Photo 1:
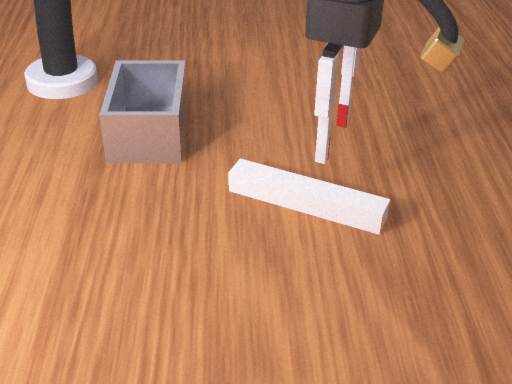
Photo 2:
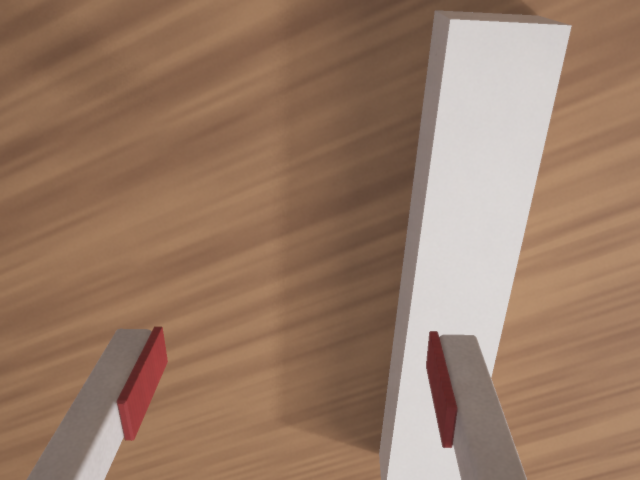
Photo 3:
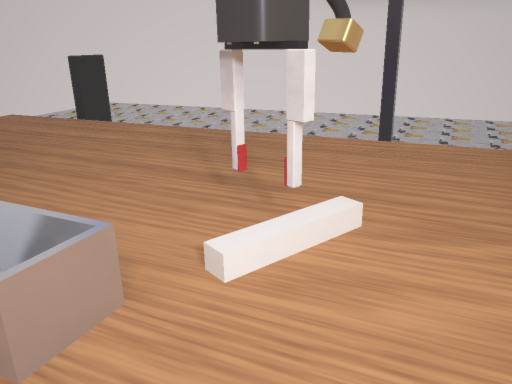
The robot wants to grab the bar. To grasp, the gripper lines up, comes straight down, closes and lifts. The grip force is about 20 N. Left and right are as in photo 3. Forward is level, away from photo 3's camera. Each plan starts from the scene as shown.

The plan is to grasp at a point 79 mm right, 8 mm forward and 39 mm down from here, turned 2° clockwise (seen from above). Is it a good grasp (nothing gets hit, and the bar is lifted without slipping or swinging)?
Yes.

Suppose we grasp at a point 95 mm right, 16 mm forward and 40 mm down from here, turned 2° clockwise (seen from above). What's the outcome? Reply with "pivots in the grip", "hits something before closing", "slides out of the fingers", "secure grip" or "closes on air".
closes on air

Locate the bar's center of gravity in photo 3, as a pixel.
[291, 233]

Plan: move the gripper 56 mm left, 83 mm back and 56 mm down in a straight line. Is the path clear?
No.

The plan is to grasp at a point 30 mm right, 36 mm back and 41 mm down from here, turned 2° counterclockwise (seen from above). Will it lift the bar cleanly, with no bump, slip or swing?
Yes

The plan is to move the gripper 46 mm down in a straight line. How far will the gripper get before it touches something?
About 28 mm

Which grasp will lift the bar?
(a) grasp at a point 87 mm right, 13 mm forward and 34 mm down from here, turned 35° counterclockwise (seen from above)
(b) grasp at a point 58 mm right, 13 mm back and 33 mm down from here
(b)

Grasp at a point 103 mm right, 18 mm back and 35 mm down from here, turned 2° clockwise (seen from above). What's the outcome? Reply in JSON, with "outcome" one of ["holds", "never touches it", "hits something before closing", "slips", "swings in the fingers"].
{"outcome": "hits something before closing"}

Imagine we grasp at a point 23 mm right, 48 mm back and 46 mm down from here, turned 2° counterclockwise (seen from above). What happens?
It's held firmly, and lifts cleanly.

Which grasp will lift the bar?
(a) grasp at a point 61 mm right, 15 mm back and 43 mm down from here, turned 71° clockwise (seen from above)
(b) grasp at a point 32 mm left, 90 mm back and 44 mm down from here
(b)
